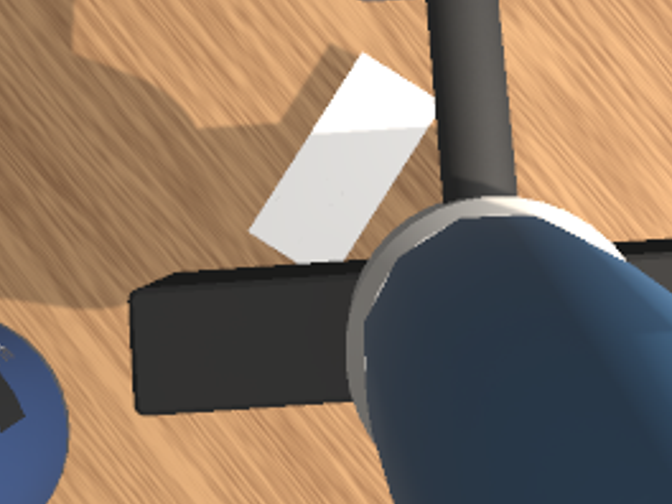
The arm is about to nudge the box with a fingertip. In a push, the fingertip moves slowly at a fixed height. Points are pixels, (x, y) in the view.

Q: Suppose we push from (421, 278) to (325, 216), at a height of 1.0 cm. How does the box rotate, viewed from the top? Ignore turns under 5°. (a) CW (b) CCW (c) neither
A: a
